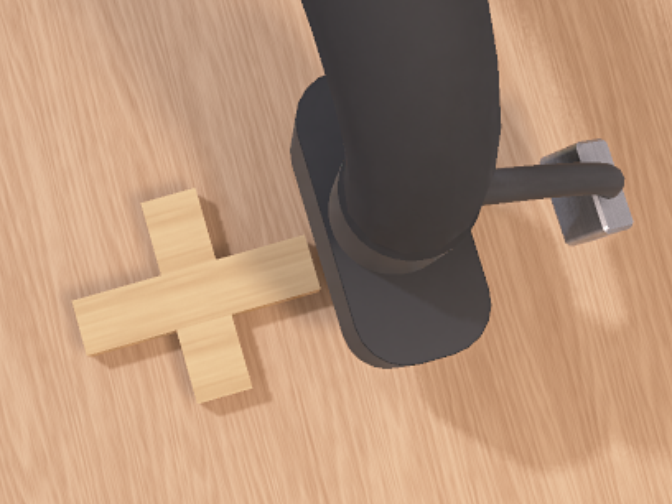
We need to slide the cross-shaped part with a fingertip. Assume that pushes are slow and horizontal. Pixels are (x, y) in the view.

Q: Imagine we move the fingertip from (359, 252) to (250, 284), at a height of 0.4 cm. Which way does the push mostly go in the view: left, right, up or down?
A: left

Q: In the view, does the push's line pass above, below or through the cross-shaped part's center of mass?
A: Through it

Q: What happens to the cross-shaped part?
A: It slides along with almost no turn.
